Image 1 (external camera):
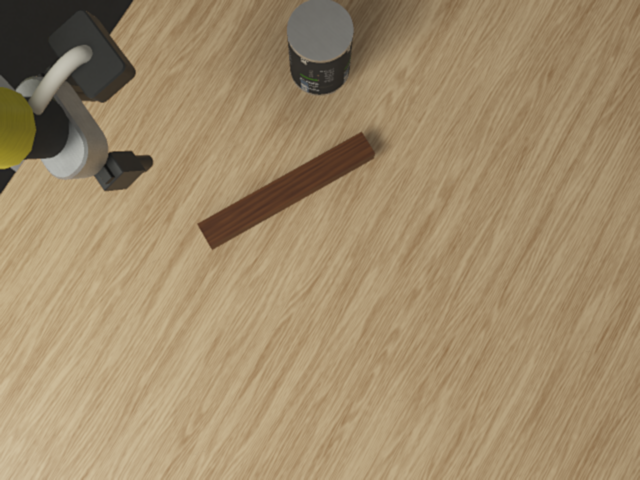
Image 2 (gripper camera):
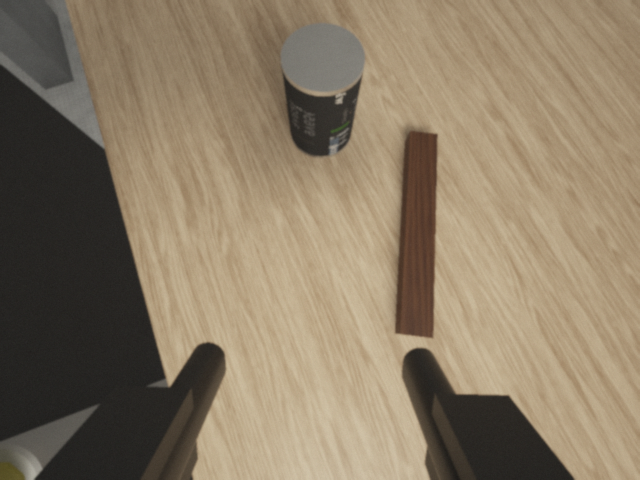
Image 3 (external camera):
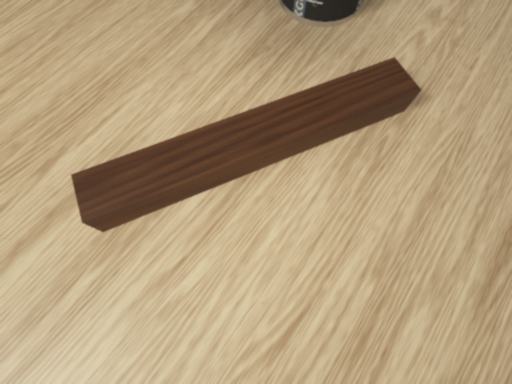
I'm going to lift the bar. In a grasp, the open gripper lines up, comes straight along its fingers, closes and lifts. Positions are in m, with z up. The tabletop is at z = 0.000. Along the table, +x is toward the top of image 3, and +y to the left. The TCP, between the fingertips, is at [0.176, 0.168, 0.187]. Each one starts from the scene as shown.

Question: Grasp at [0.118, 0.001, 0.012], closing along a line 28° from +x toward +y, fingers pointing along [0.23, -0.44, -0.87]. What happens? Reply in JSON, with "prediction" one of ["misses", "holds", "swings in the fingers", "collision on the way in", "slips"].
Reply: {"prediction": "collision on the way in"}

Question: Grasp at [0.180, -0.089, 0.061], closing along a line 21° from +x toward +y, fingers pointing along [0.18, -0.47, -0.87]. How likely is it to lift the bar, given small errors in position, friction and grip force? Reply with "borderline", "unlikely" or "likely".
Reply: unlikely

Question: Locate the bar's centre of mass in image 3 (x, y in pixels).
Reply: [257, 139]

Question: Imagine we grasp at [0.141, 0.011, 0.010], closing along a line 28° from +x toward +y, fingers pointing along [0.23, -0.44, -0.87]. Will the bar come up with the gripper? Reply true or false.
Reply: true

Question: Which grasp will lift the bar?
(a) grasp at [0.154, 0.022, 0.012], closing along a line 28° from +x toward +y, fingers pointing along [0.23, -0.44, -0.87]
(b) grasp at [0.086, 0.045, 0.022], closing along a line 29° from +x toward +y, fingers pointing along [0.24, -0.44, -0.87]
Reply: (a)

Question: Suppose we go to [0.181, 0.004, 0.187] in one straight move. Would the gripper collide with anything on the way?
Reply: No.

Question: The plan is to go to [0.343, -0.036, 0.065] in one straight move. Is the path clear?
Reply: No

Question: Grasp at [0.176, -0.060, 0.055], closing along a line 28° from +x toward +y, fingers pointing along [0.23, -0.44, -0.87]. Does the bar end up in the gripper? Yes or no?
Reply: No

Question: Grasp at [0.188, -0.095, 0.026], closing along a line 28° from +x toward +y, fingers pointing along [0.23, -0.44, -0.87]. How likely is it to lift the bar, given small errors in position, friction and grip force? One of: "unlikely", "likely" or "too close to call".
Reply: unlikely

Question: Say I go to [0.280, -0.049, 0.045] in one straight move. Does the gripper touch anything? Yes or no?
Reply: Yes

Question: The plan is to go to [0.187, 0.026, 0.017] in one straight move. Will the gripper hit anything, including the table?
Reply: Yes
